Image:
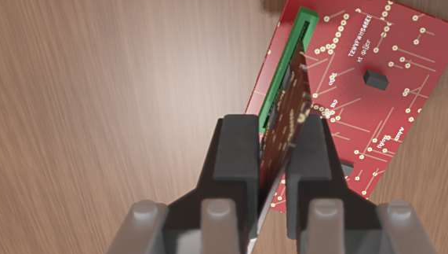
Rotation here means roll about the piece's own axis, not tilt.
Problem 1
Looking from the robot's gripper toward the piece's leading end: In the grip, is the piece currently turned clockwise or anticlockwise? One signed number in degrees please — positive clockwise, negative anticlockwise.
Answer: 19
